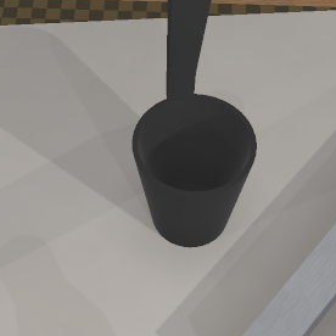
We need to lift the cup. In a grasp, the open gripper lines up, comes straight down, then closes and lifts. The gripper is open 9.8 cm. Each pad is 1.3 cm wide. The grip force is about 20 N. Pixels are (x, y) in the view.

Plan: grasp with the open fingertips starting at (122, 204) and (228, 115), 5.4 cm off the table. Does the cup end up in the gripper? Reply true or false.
true
